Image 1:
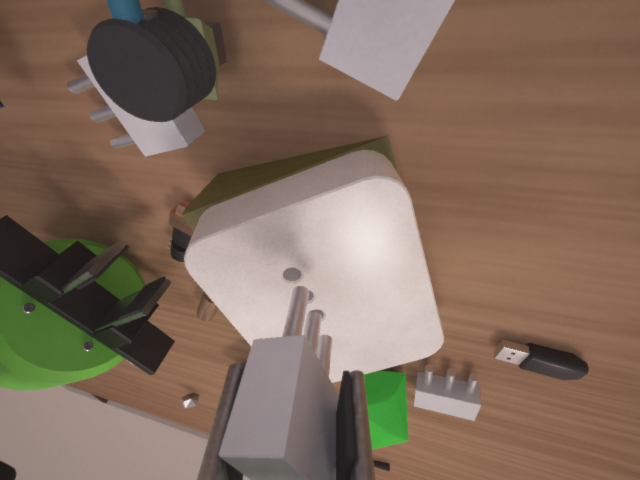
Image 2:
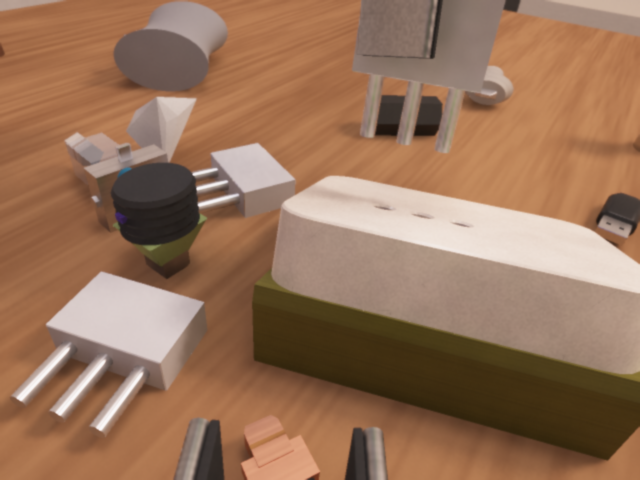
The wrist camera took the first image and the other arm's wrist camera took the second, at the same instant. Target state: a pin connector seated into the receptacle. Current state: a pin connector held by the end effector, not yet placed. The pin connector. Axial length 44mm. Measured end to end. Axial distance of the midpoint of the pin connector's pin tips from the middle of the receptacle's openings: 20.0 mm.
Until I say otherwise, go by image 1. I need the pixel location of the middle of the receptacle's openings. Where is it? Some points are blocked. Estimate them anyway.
(304, 297)

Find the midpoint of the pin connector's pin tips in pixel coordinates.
(314, 316)

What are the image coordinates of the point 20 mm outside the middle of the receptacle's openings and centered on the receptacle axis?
(306, 341)

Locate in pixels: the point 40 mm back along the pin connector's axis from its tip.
(291, 467)

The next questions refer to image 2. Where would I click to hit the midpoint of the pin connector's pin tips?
(403, 142)

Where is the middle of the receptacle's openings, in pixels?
(421, 215)

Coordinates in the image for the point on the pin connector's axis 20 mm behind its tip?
(417, 77)

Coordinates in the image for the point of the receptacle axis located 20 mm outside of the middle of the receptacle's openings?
(436, 150)

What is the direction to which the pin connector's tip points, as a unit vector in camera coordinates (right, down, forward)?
[-0.12, 0.88, 0.46]

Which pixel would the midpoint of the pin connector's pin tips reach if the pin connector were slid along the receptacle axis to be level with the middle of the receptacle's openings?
(390, 204)

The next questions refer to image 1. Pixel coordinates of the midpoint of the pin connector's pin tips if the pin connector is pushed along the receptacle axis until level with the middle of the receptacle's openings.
(311, 273)

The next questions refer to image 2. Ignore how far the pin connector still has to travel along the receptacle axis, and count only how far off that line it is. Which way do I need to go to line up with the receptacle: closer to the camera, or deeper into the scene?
Closer to the camera.

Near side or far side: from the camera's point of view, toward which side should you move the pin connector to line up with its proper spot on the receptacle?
Near side

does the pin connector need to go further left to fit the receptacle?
no

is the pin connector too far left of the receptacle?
yes

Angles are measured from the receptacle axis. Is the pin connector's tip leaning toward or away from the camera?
It's leaning away from the camera.

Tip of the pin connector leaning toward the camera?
No

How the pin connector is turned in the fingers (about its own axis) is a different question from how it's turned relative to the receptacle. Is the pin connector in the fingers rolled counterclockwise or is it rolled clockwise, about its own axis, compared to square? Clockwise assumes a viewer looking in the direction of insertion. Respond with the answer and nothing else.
Counterclockwise

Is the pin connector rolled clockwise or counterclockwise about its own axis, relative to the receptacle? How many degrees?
Clockwise, 3 degrees

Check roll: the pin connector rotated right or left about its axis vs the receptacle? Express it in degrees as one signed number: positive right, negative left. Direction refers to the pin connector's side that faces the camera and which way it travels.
-3
